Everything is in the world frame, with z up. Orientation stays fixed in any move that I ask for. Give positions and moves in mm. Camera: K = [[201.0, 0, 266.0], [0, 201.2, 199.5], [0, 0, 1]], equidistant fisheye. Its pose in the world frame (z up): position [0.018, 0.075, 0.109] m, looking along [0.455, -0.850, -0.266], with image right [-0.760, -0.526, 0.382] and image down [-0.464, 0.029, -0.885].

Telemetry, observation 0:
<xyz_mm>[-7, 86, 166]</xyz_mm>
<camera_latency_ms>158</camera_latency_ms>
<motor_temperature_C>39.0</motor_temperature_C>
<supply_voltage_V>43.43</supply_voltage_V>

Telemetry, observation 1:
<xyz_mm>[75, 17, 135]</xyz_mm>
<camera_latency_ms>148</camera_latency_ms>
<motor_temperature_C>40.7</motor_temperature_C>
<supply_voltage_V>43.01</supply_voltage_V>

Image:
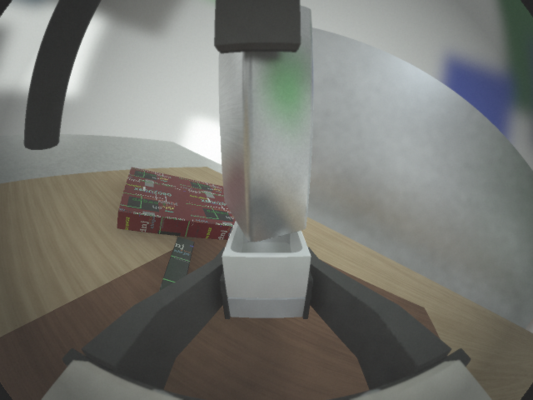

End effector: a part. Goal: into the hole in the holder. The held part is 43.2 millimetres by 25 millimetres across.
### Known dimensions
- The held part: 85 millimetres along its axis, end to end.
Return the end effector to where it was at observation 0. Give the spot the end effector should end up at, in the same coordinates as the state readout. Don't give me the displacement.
[-7, 86, 166]
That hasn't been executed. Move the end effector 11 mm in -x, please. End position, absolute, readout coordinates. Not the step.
[64, 17, 135]
